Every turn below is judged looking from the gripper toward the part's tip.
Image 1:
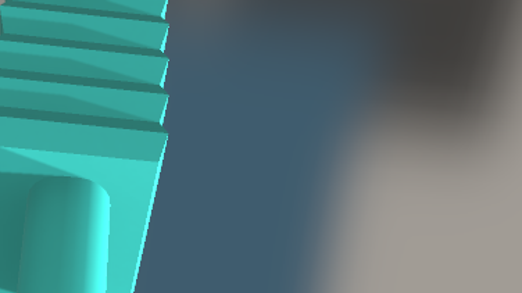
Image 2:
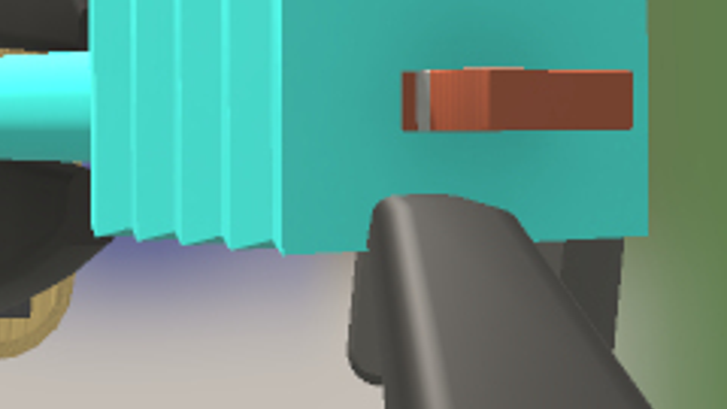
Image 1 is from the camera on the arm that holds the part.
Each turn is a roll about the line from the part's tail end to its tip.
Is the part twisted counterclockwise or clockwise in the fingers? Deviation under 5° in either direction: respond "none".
none
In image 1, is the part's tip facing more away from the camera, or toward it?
away
